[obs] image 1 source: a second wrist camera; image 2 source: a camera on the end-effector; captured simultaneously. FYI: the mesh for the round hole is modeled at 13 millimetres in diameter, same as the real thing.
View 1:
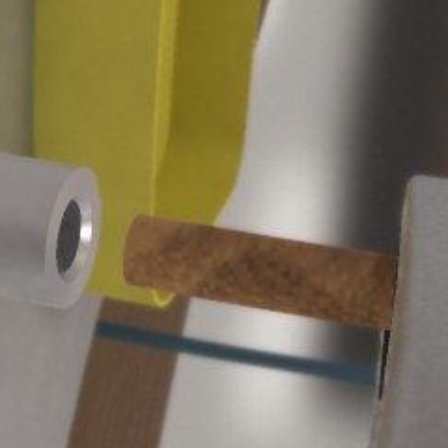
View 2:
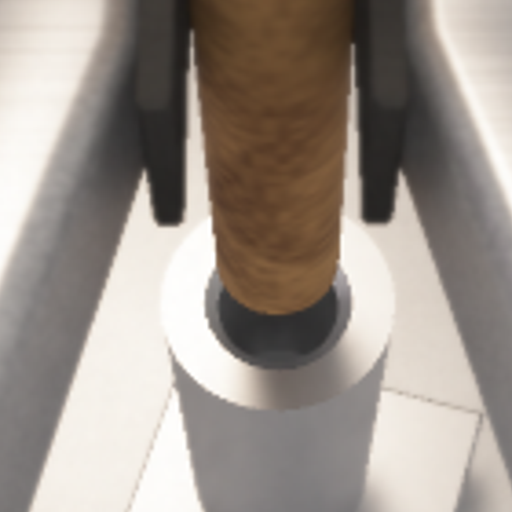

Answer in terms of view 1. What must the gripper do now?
It's lined up and straight, so slide it straight in.

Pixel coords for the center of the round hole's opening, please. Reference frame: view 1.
(74, 238)

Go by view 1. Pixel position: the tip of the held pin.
(135, 249)

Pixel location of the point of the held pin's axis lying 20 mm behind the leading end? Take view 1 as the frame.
(248, 269)

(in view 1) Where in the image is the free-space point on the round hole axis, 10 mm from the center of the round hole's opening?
(127, 247)

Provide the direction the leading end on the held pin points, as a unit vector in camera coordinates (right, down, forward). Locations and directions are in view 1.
[-0.99, -0.16, -0.04]

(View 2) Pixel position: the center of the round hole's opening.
(278, 301)

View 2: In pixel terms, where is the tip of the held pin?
(277, 257)

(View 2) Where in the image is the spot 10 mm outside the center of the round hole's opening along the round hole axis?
(277, 263)

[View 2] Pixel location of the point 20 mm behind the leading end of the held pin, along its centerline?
(275, 168)

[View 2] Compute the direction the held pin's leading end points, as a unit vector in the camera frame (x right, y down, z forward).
[0.02, 0.59, 0.81]

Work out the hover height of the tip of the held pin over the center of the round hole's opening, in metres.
0.0115

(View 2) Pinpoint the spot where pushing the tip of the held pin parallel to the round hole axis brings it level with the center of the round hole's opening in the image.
(277, 300)

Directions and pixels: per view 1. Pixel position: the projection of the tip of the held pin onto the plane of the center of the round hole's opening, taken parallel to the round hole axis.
(74, 238)
